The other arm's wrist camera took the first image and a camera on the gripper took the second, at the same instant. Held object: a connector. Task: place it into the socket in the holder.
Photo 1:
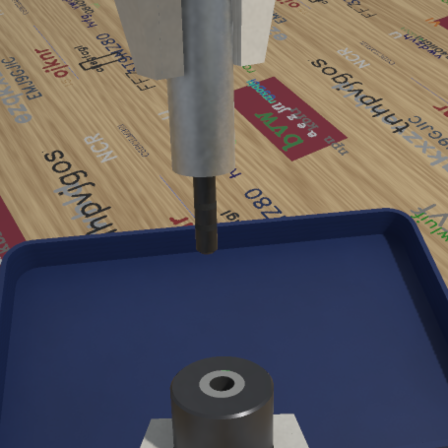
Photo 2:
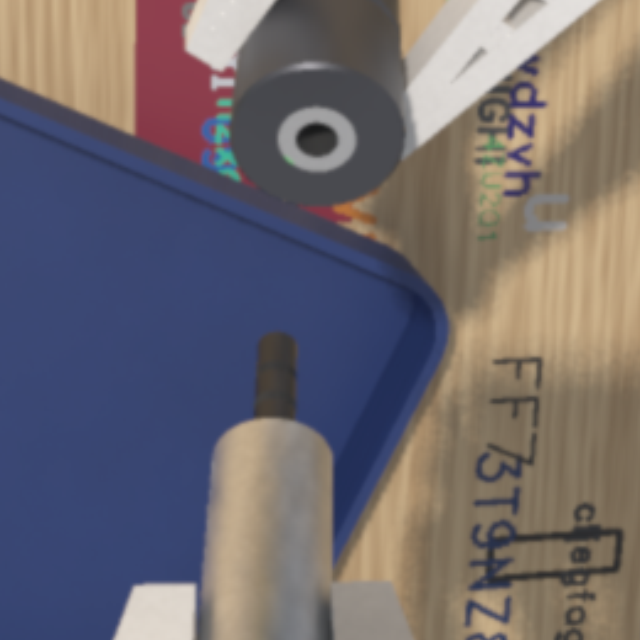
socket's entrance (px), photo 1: (222,383)
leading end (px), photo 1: (207,251)
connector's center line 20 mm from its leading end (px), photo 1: (202,128)
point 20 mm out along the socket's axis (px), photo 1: (219,273)
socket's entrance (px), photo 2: (316,139)
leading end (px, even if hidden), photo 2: (277,342)
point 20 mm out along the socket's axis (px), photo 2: (312,275)
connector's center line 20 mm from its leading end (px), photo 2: (270,519)
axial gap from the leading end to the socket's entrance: 20.2 mm
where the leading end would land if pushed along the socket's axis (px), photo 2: (286,201)
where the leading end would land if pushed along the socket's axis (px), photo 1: (210,357)
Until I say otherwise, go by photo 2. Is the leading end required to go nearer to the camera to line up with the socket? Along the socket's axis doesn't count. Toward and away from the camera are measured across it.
yes
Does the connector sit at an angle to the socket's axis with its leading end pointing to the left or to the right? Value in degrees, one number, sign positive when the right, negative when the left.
-1
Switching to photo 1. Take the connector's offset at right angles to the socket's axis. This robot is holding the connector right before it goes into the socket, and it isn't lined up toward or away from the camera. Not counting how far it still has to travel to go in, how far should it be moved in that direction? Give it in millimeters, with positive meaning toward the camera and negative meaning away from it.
+7.9 mm
